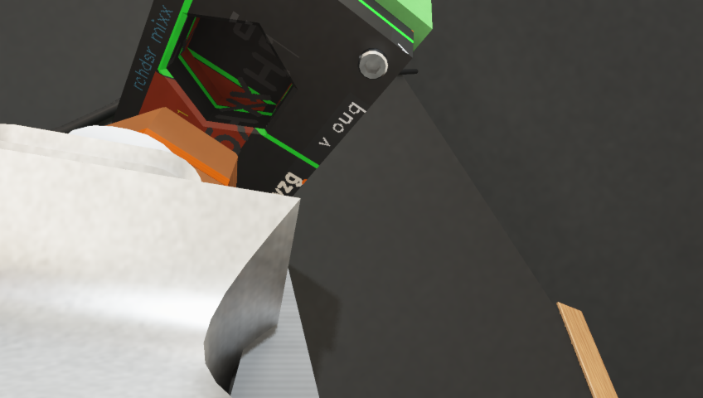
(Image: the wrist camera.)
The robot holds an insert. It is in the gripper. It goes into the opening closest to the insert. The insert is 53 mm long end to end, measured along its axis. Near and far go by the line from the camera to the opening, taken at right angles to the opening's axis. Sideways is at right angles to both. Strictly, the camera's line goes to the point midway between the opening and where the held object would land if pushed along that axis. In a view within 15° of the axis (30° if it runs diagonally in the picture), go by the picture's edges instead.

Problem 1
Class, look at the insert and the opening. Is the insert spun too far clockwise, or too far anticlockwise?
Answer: anticlockwise

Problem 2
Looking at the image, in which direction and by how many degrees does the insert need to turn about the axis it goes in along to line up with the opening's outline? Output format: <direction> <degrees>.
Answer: clockwise 23

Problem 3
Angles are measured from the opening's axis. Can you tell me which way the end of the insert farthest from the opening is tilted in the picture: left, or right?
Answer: Right

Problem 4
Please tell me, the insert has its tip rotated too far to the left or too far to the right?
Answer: Too far to the left.

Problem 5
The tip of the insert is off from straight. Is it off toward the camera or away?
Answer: away

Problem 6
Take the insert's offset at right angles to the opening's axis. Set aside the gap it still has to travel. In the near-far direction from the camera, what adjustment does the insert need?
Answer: Move it nearer the camera.
